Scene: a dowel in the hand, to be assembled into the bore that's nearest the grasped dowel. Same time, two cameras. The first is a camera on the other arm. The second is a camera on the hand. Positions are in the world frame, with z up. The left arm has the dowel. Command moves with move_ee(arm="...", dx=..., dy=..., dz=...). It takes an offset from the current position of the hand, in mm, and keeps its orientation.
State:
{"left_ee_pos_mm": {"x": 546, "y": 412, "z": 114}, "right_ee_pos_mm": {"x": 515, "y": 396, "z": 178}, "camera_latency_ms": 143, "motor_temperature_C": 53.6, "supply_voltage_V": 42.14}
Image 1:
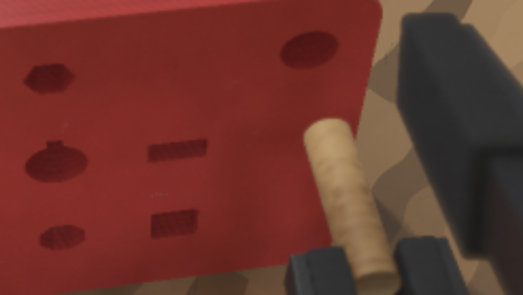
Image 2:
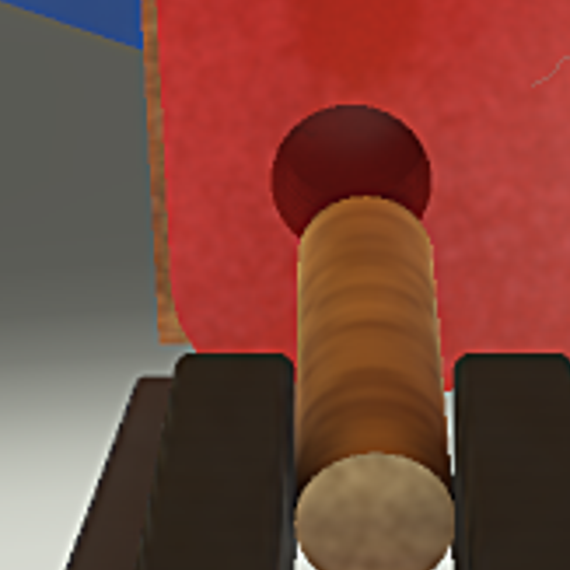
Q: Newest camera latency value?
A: 143 ms
